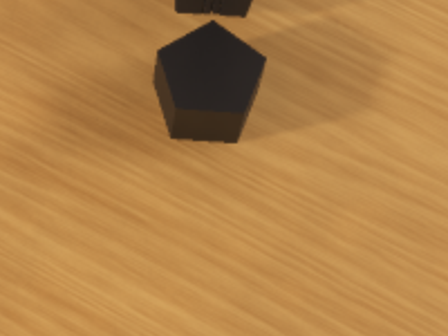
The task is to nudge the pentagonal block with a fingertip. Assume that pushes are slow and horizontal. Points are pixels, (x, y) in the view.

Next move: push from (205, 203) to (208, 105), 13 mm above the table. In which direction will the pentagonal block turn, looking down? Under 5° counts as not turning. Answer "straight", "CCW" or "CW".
straight

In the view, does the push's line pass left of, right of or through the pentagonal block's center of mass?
Through it

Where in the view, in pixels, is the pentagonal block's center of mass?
(208, 85)
